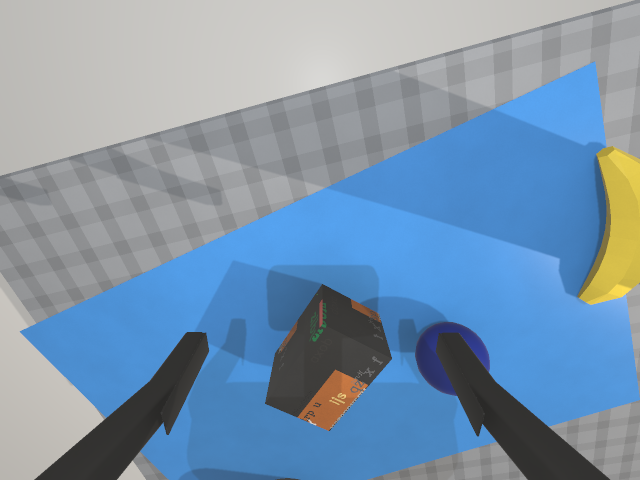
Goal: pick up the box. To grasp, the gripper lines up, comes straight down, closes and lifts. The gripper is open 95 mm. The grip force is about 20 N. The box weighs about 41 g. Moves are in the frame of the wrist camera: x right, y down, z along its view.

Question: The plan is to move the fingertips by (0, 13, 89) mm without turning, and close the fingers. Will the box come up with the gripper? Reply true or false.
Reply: true
